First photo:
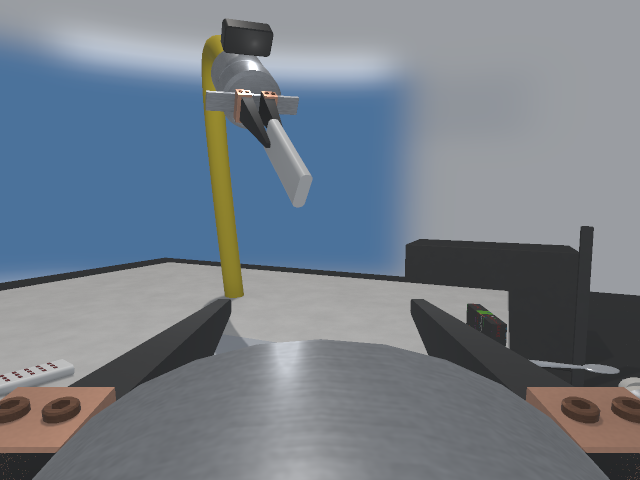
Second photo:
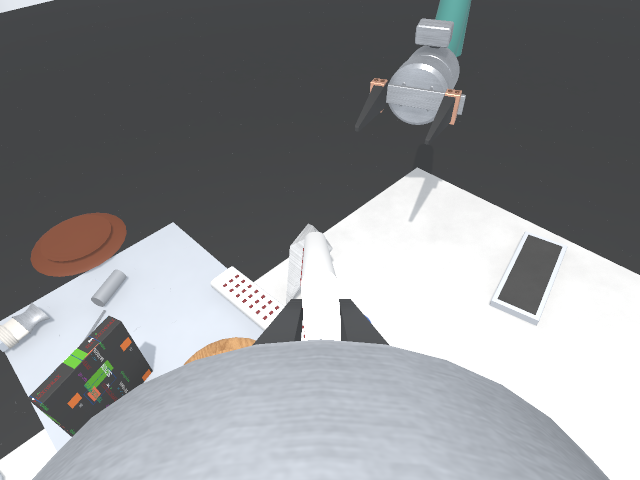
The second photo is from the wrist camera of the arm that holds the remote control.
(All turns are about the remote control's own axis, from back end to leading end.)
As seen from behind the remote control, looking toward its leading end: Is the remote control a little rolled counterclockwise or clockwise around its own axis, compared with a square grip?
Counterclockwise
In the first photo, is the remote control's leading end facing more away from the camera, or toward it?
Toward
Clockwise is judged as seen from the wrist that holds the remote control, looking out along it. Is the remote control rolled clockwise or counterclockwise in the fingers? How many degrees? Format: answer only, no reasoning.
4° counterclockwise
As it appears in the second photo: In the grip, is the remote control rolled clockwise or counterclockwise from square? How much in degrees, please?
4° counterclockwise
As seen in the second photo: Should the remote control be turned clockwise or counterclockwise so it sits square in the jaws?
Clockwise
